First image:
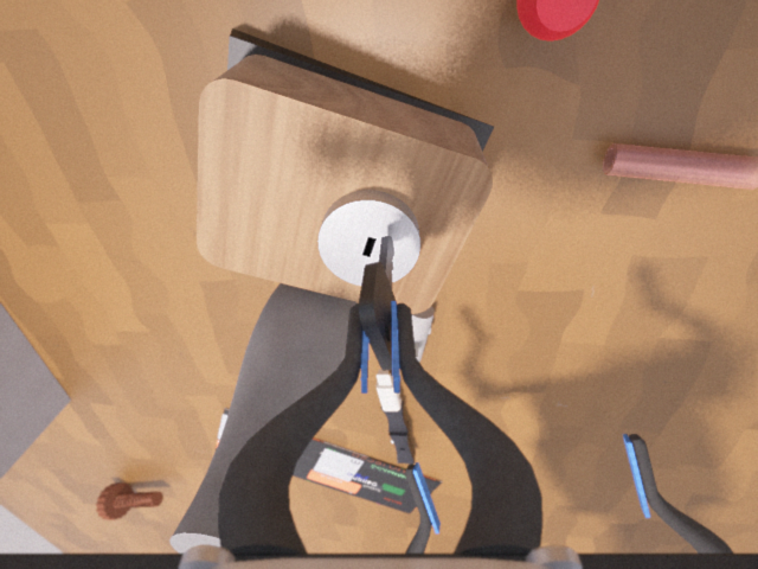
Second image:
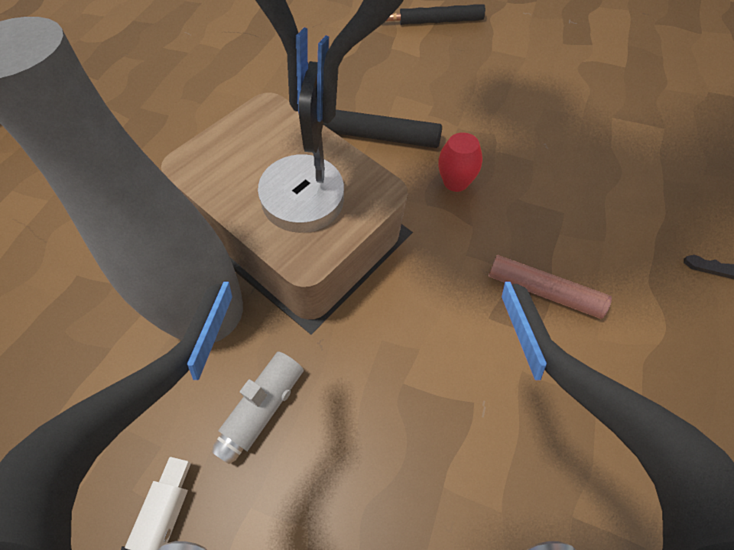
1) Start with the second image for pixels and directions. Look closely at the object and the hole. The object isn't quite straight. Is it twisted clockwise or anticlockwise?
anticlockwise
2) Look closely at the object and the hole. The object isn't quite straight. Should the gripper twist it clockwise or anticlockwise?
clockwise
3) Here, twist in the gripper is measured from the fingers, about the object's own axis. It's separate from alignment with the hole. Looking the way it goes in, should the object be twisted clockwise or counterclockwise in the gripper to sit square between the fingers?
It should be twisted clockwise in the gripper.
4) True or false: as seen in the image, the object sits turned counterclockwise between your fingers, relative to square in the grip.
True
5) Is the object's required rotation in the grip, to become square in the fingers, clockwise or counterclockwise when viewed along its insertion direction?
Clockwise
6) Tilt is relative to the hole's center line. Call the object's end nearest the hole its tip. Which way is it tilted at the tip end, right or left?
right
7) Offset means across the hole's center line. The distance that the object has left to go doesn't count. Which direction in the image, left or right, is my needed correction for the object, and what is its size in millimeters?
Left, 7.4 mm
